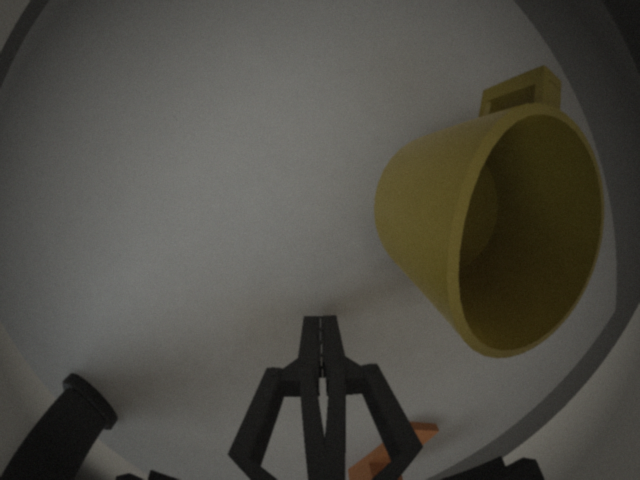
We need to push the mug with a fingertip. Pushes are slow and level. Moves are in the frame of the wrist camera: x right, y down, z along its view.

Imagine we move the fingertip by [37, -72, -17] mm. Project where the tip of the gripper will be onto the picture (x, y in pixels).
[392, 195]

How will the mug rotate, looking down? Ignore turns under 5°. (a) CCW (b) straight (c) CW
c
